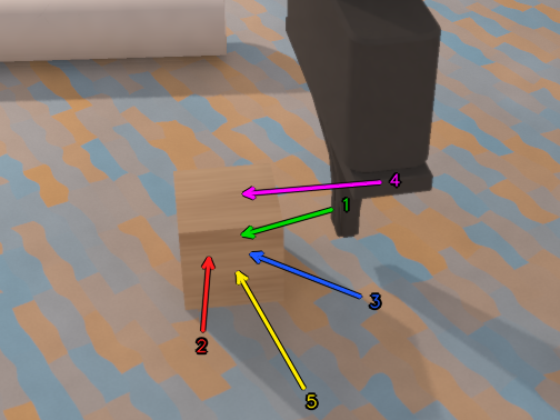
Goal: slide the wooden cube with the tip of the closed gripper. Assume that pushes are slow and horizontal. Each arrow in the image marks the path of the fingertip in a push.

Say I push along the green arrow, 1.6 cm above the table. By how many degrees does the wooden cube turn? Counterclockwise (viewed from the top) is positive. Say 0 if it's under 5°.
0
